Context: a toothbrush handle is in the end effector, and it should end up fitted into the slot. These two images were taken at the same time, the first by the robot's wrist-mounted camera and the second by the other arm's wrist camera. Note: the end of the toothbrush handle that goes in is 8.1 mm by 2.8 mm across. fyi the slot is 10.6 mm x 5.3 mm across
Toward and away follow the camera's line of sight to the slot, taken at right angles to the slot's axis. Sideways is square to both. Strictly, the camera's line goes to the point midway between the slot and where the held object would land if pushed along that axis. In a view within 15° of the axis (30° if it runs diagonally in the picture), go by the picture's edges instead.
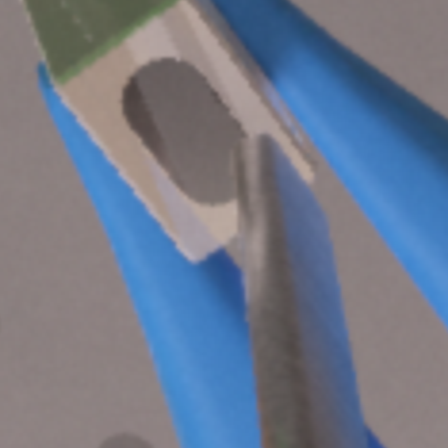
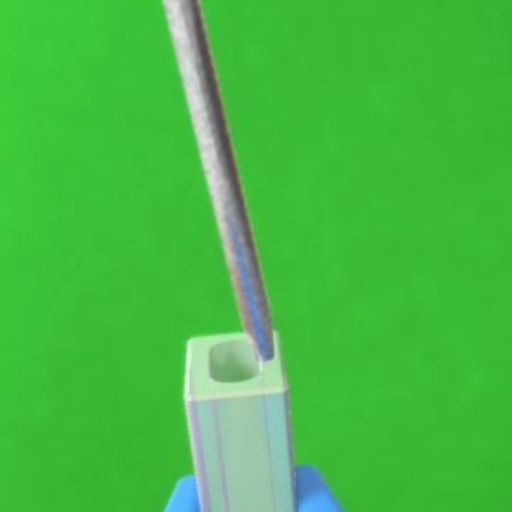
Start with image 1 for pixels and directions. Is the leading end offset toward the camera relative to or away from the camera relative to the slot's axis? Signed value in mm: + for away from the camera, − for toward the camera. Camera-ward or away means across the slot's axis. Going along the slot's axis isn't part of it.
3.3
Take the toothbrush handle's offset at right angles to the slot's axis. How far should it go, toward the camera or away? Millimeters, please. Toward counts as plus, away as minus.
+3.3 mm
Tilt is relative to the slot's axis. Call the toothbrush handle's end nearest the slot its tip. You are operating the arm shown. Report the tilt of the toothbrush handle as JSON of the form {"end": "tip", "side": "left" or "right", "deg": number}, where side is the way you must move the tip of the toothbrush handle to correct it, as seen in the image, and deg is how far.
{"end": "tip", "side": "left", "deg": 8}
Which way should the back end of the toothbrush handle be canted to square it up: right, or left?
It should be canted right.
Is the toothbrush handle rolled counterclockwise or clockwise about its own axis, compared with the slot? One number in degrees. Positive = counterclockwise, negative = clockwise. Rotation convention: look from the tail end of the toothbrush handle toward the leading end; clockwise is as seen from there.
0
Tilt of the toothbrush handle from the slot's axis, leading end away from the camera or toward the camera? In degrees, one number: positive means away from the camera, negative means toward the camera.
4
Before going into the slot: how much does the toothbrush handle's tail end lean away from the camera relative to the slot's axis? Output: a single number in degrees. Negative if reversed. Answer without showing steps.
-4
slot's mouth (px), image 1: (191, 133)
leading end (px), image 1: (276, 164)
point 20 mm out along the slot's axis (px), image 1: (260, 279)
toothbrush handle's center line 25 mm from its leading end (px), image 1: (304, 364)
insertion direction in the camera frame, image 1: [-0.25, -0.53, 0.81]
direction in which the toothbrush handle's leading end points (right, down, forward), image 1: [-0.09, -0.55, 0.83]
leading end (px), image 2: (265, 353)
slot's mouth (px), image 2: (234, 360)
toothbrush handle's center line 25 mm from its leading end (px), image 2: (201, 81)
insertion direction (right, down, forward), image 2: [0.07, 0.87, 0.48]
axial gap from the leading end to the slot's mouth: 2.1 mm
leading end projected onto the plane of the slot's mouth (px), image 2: (267, 373)
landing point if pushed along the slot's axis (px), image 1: (268, 150)
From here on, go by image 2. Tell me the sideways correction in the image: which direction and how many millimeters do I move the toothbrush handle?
Left, 3.1 mm
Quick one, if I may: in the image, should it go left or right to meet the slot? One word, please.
left
